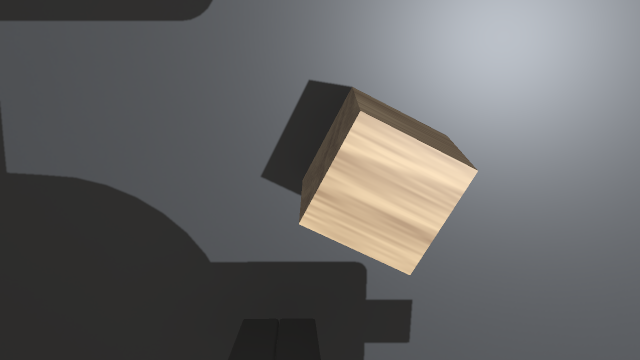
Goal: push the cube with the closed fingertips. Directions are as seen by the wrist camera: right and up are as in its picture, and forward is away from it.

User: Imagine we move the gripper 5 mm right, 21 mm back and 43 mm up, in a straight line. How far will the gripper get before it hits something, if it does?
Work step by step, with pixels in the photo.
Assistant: Path of the gripper's tip: (280, 350) to (295, 177)
Height above the table: 15 mm to 20 mm
After 28 mm, a finger hits the cube at (334, 239).
Answer: About 28 mm
